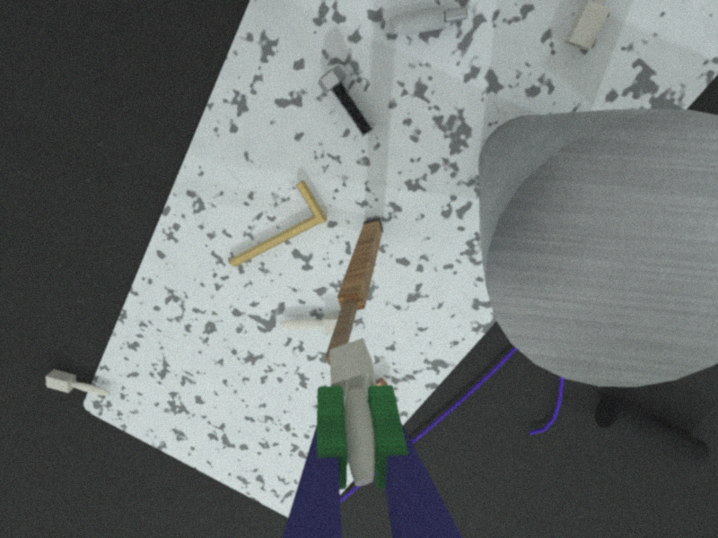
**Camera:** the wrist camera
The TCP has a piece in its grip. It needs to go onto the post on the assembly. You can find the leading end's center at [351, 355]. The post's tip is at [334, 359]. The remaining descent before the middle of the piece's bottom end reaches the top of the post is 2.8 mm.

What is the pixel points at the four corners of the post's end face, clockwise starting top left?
[325, 356], [340, 353], [343, 362], [328, 365]
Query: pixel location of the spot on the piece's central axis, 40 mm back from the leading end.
[361, 454]
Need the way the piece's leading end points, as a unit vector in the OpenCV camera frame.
[-0.06, -0.39, 0.92]
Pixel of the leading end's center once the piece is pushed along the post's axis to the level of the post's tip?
[352, 349]
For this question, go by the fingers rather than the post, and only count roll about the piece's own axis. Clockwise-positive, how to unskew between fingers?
+22°
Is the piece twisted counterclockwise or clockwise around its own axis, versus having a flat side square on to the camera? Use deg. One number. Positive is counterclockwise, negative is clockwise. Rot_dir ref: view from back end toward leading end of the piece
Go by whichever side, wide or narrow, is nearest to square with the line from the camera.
16
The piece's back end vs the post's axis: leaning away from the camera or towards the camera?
towards
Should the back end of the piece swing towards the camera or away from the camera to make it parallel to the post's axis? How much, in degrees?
away, 3°
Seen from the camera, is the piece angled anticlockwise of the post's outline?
Yes
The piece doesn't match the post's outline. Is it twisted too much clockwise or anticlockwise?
anticlockwise
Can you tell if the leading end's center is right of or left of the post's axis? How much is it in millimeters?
right, 4.8 mm
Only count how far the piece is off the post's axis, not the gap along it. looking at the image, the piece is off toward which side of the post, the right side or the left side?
the right side
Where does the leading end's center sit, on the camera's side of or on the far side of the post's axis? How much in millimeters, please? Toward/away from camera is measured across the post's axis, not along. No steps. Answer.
camera's side, 5.4 mm
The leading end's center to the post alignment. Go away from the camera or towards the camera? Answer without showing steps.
away
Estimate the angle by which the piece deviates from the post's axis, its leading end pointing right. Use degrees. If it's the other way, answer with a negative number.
-11
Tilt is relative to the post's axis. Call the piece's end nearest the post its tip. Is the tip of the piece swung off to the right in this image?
No.
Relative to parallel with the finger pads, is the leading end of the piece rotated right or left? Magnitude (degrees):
0°
